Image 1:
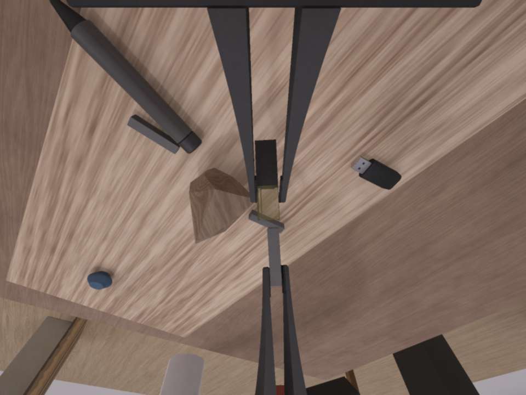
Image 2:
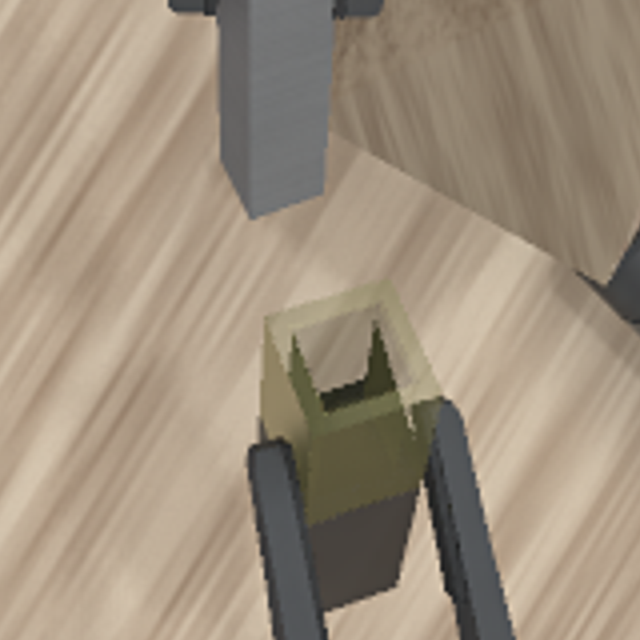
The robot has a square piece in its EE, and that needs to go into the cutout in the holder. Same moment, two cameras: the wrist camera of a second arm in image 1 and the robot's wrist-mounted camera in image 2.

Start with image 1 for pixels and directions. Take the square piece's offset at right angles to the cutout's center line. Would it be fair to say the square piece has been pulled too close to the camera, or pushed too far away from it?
pushed
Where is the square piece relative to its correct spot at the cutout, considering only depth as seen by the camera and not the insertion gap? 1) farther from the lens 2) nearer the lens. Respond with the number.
1
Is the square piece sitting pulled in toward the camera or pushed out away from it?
Pushed out away from the camera, 17.1 mm.
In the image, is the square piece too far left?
No
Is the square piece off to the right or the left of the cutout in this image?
The right
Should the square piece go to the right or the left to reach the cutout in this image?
The left
